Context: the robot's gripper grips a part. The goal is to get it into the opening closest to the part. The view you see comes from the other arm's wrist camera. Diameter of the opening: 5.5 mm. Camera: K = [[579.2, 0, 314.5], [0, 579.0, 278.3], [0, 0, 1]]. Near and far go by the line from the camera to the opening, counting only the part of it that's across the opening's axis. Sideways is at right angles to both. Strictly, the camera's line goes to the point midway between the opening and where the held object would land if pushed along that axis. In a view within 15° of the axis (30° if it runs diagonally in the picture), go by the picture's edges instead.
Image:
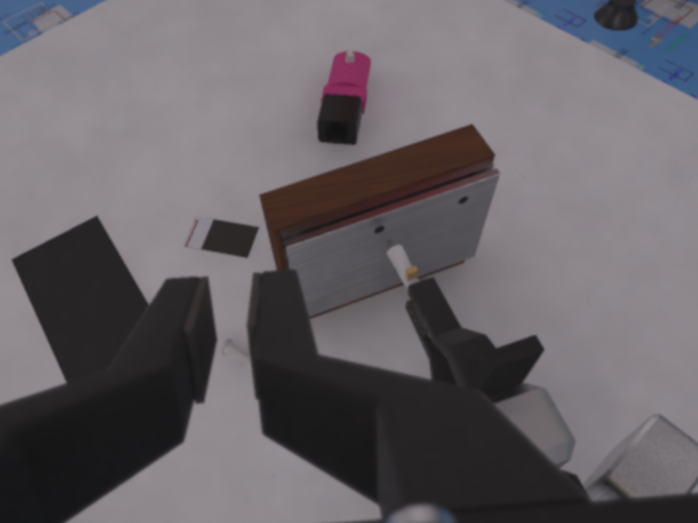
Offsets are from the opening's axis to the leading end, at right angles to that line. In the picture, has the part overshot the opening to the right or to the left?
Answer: It has overshot to the right.

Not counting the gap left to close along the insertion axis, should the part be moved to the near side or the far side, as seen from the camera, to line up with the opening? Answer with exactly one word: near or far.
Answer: near

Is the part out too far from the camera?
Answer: Yes

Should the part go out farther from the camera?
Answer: No
